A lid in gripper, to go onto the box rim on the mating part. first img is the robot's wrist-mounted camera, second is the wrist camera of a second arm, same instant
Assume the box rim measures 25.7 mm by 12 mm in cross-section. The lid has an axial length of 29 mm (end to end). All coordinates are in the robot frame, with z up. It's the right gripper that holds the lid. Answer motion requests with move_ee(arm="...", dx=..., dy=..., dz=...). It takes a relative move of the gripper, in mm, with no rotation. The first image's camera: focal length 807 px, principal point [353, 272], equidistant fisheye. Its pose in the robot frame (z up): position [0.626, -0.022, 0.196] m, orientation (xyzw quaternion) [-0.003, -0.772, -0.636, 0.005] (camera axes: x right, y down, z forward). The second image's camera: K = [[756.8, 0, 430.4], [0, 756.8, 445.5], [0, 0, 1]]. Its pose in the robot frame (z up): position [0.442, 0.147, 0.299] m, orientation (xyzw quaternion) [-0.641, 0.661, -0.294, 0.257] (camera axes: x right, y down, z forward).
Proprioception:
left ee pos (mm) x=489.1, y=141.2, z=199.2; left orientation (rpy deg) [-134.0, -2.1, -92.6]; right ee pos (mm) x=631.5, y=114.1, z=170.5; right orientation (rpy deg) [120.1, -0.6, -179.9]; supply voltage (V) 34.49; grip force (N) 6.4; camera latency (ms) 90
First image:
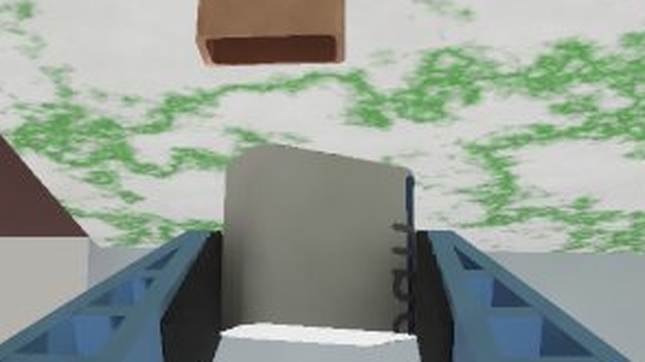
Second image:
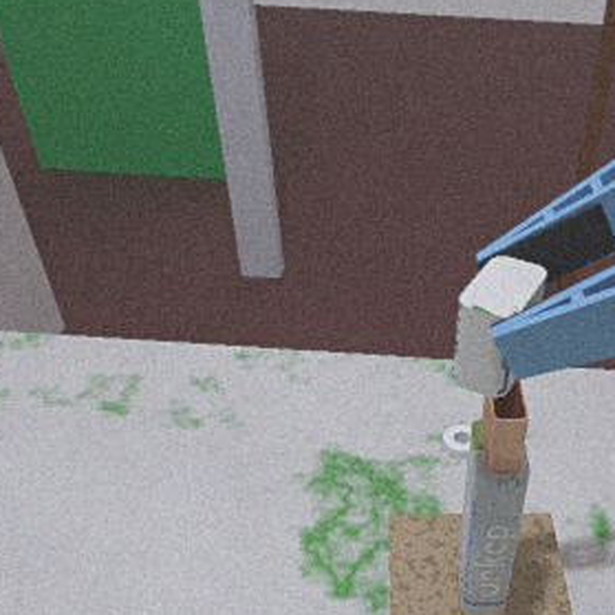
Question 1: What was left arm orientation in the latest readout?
[-134.0, -2.1, -92.6]

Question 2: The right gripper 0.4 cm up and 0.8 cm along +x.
move_ee(arm="right", dx=8.0, dy=0.0, dz=4.0)
